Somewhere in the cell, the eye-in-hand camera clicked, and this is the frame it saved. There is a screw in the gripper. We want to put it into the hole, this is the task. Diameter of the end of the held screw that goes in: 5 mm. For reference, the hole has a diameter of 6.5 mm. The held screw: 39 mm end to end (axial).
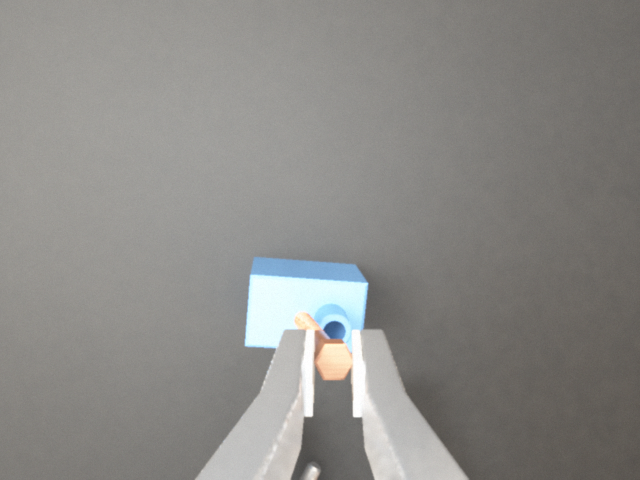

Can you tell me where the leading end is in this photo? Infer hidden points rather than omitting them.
[302, 319]

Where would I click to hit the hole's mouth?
[334, 331]

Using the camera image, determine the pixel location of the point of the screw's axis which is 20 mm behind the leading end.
[317, 338]

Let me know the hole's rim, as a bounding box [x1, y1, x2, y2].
[322, 320, 345, 342]

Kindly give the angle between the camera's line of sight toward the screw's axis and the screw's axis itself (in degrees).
16.8

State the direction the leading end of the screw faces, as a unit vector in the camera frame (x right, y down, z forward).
[-0.21, -0.09, 0.97]

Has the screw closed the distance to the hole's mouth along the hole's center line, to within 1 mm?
Yes

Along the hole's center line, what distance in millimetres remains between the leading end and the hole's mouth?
0.5 mm

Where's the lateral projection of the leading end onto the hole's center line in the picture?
[334, 332]

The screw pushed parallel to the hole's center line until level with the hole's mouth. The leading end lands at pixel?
[302, 319]

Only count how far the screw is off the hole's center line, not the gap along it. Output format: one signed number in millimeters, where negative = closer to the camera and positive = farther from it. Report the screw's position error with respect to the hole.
-5.7

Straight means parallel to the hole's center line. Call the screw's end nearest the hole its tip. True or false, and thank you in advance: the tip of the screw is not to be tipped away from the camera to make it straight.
True

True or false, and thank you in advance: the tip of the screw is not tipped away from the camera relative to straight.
False

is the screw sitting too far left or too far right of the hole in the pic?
too far left

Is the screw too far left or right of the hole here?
left

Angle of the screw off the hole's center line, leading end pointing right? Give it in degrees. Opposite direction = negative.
-8.2

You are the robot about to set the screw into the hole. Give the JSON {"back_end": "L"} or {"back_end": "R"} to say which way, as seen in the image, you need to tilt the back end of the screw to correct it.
{"back_end": "L"}

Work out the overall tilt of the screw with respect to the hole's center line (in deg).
8.3
